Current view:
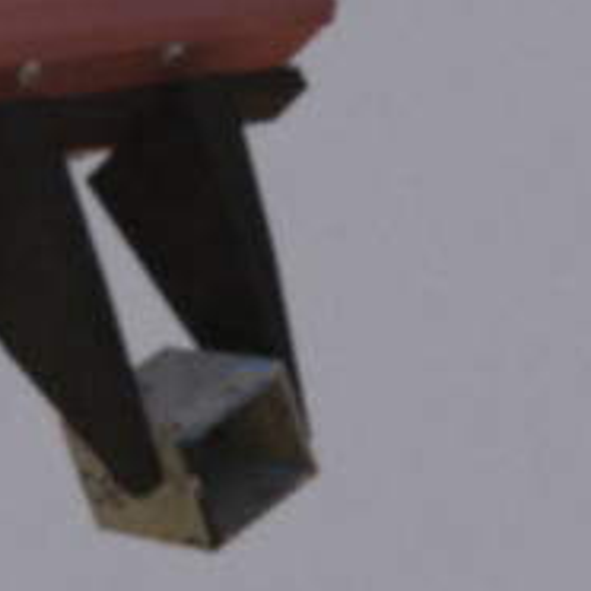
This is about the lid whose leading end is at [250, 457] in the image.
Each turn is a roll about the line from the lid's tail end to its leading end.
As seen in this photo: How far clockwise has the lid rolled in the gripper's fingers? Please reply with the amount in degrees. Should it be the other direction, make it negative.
-20
